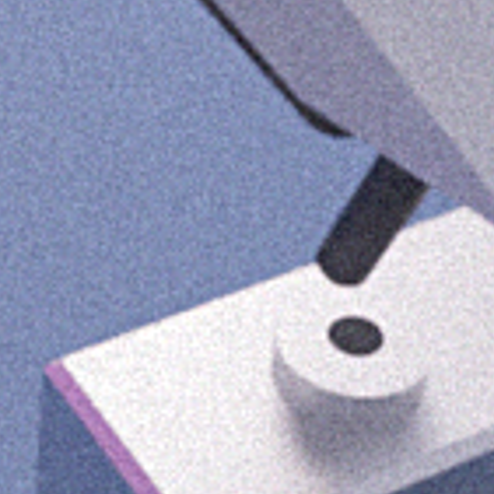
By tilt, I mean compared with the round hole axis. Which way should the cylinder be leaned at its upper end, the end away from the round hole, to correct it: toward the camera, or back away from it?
Back away from it
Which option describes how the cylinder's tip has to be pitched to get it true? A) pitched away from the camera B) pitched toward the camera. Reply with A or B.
B
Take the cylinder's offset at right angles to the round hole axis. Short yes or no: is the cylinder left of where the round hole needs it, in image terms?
Yes
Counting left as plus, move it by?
-2.5 mm
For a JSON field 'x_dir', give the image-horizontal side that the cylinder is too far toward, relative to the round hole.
left
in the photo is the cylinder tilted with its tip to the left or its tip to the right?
left
